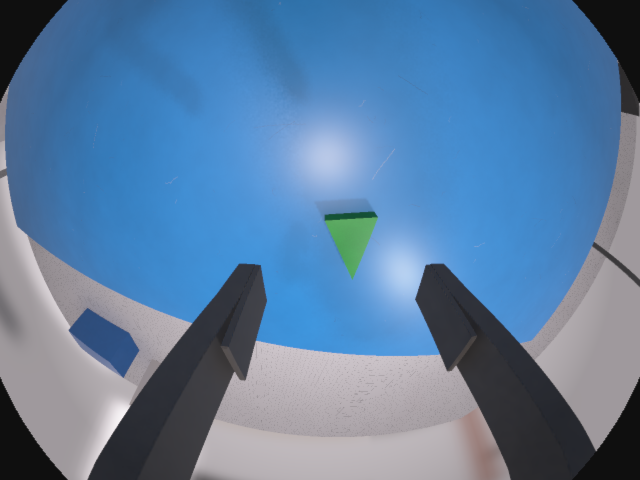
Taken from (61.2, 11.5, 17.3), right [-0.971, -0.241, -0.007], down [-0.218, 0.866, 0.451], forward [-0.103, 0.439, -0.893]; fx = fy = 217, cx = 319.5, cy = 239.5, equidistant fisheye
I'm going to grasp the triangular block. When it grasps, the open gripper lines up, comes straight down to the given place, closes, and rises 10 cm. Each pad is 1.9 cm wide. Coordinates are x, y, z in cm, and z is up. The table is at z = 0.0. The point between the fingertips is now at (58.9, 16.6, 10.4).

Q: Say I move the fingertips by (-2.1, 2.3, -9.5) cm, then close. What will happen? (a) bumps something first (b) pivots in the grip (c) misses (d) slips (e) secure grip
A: e
